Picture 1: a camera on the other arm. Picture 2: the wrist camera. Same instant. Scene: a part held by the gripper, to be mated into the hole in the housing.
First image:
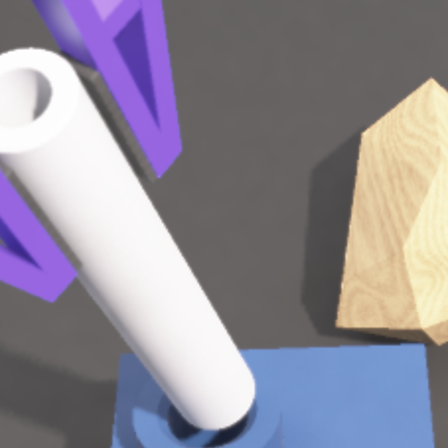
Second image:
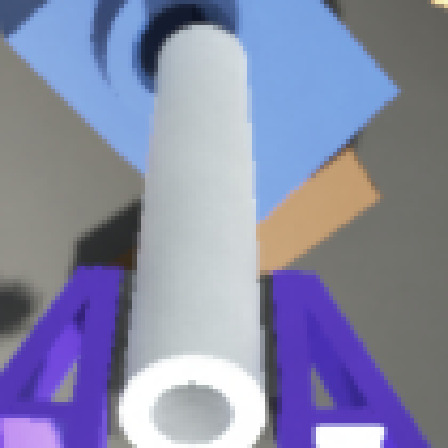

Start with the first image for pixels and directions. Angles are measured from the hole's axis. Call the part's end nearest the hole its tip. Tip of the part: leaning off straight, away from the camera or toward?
Away
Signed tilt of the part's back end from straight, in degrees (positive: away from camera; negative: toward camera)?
-15°
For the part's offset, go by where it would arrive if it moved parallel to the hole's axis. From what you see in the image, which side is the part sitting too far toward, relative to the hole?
The right
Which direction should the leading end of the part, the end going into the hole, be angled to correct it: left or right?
left
